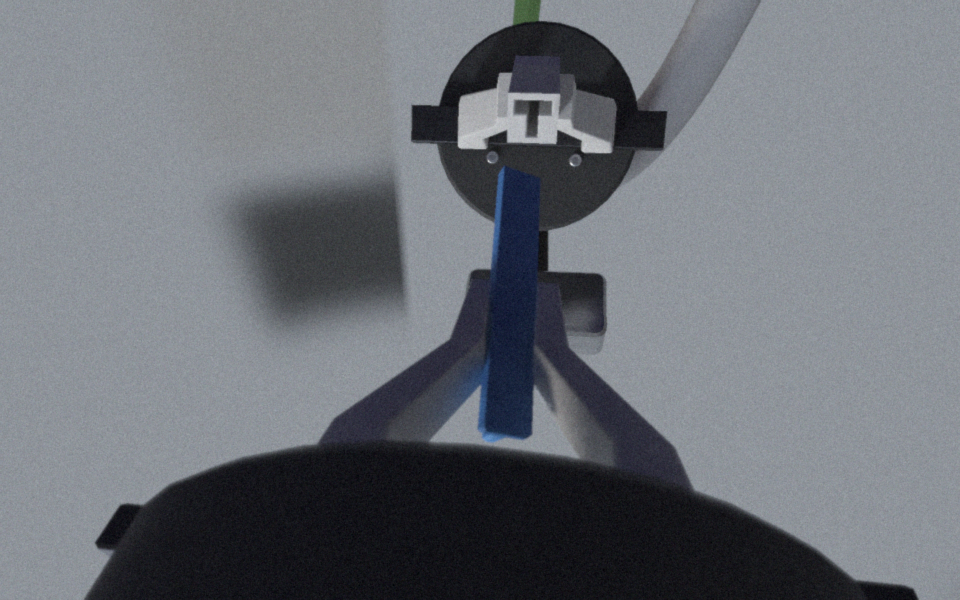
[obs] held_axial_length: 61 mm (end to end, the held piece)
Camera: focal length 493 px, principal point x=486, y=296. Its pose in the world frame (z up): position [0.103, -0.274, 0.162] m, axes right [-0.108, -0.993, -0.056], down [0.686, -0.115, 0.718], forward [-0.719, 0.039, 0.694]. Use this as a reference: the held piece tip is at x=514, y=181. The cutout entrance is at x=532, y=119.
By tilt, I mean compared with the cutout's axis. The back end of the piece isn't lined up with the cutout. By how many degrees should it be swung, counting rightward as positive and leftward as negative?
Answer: -3°

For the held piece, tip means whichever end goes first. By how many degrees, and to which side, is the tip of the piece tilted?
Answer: 3° to the left

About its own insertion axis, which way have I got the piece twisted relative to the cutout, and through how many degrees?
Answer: Clockwise, through 25 degrees.

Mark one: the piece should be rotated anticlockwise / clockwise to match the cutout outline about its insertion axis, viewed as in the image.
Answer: anticlockwise

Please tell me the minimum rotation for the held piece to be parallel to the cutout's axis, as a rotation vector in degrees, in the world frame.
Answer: [0, 20, 3]

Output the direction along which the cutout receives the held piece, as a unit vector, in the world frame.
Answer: [-1.00, 0.00, 0.02]

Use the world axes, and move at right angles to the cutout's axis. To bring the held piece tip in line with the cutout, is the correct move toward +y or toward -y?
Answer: -y

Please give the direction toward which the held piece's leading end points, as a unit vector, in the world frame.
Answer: [-0.95, 0.05, -0.32]

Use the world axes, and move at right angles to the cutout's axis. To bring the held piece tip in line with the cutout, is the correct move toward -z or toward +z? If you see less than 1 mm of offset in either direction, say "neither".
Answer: -z

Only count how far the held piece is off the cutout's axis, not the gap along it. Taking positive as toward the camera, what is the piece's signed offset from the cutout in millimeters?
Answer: -7.5 mm

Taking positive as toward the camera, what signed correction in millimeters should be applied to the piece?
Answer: +7.5 mm

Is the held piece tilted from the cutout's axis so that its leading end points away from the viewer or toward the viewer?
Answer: Toward

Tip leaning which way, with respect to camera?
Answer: Toward the camera.
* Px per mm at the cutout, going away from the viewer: 3.8
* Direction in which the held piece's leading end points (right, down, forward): [0.08, -0.88, 0.46]
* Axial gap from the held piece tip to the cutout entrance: 20.0 mm
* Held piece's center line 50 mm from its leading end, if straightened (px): x=494, y=330
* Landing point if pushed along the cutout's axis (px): x=519, y=144
